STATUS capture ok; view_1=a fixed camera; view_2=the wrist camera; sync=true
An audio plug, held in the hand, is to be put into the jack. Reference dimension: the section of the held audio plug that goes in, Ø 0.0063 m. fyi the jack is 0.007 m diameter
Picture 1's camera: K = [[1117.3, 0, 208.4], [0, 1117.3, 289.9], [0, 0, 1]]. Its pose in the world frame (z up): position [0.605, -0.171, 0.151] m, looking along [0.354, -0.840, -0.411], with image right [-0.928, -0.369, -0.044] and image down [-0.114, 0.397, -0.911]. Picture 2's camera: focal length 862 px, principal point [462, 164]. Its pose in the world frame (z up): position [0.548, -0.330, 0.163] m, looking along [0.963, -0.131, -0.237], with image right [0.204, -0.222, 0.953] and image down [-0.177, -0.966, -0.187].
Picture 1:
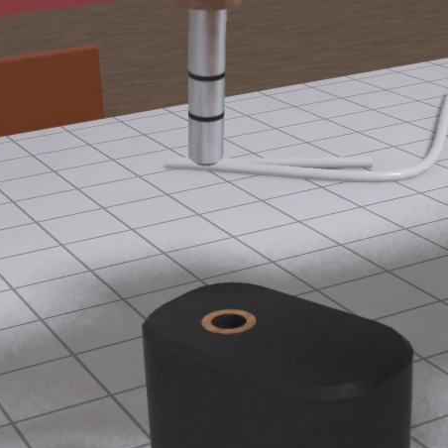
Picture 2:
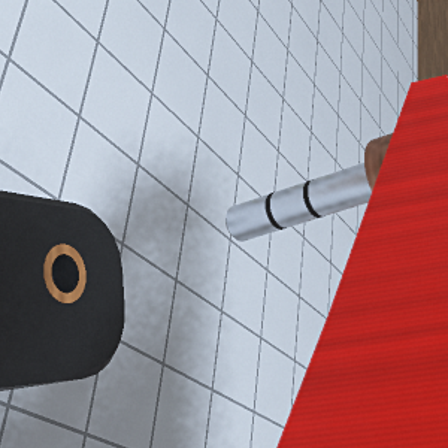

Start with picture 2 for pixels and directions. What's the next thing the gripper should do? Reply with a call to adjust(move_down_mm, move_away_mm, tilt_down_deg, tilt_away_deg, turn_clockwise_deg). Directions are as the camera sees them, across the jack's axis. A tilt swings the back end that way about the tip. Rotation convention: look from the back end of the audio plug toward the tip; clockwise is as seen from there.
adjust(2.9, -1.8, 6, 7, 0)
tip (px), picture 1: [205, 160]
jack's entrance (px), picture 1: [228, 321]
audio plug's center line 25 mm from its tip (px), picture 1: [207, 27]
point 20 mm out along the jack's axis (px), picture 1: [224, 225]
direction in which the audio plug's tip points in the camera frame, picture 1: [-0.01, 0.84, 0.54]
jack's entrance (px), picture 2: [65, 273]
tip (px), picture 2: [234, 224]
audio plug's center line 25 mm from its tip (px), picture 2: [358, 185]
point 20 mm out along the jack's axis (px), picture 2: [163, 255]
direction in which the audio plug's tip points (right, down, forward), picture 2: [-0.89, 0.28, 0.35]
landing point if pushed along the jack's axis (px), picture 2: [69, 256]
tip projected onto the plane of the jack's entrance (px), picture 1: [213, 325]
